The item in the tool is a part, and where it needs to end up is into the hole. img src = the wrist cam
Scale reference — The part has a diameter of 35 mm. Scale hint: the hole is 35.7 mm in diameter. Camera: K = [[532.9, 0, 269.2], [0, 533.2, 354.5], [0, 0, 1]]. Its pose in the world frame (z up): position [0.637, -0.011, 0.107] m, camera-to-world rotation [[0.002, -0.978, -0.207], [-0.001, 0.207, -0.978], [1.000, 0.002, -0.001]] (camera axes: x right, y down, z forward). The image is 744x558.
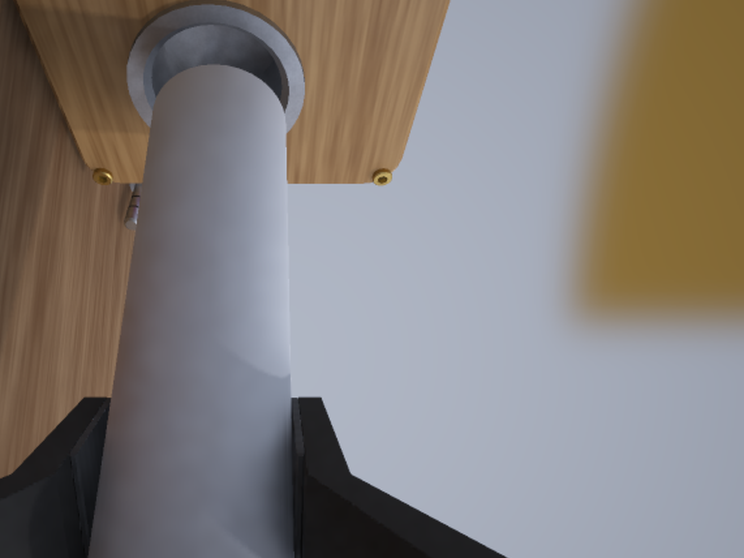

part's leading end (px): (219, 126)
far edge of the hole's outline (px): (214, 142)
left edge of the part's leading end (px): (152, 118)
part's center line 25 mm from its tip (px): (215, 197)
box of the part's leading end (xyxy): [152, 65, 285, 175]
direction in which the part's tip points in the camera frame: [0.00, -0.89, 0.45]
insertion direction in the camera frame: [0.00, -0.91, 0.41]
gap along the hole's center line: 12.4 mm
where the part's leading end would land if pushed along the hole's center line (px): (221, 92)
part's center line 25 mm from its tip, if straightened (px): (215, 201)
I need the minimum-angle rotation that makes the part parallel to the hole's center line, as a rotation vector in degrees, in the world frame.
[0, 0, 3]
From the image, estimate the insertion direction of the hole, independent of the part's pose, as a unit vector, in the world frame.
[0.81, -0.59, 0.00]
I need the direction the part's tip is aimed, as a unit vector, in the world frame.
[0.78, -0.63, 0.00]
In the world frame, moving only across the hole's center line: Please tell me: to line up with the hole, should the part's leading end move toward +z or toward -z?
-z
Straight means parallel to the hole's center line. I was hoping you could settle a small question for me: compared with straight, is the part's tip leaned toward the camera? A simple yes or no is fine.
No
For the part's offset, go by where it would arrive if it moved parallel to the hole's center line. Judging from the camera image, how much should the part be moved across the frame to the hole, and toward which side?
1.3 mm toward the left
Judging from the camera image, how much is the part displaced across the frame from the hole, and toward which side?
1.3 mm toward the right
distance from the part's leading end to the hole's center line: 1.3 mm
